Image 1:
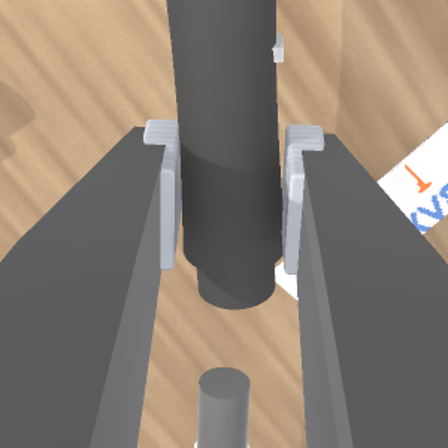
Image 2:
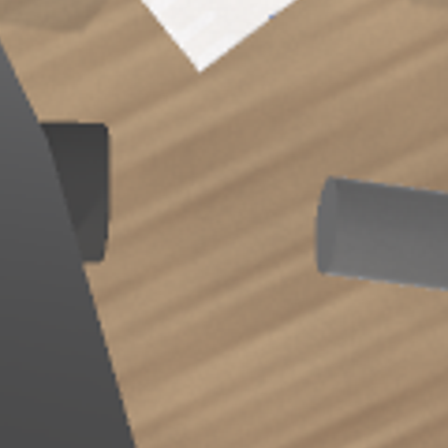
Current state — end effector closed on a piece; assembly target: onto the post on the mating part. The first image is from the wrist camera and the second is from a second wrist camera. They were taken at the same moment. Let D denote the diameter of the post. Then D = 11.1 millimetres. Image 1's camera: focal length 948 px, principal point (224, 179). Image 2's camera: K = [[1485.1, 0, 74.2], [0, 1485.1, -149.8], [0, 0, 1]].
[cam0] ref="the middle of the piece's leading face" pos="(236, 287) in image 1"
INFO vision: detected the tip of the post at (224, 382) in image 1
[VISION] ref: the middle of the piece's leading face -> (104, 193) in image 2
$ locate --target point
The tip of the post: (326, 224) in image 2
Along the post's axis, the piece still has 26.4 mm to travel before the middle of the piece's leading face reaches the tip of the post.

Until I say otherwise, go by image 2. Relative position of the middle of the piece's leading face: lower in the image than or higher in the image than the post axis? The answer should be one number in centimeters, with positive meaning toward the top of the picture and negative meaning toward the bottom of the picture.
0.01
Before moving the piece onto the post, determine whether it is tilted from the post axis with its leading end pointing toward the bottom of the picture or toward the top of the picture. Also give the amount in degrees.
up, 5°
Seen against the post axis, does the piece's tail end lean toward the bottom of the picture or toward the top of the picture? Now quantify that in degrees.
down, 5°
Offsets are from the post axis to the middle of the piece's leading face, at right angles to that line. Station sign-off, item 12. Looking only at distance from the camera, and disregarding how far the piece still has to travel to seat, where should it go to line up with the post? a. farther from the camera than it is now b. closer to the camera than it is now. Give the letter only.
a
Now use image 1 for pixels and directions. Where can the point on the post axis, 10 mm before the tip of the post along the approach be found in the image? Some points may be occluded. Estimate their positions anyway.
(226, 344)
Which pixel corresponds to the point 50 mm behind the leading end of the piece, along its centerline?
(224, 51)
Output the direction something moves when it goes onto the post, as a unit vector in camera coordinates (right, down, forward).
[-0.03, 0.90, 0.43]
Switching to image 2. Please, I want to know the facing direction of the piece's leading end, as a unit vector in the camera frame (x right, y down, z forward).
[1.00, 0.05, 0.07]
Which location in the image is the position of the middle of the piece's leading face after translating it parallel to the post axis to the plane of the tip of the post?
(334, 224)
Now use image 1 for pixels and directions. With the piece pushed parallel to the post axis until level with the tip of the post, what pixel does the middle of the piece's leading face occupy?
(232, 393)
